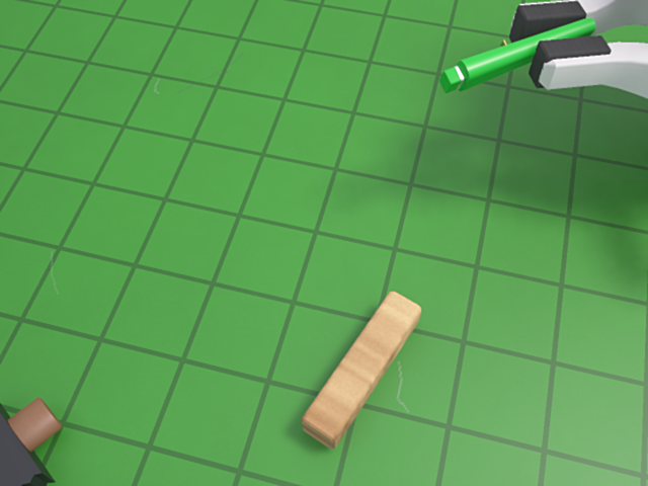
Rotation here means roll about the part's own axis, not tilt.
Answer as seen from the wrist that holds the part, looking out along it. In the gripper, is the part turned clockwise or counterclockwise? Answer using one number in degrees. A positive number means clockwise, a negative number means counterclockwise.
-25.1
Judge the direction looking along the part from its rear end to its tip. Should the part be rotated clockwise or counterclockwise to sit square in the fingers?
clockwise
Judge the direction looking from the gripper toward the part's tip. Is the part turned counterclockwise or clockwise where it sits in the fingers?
counterclockwise
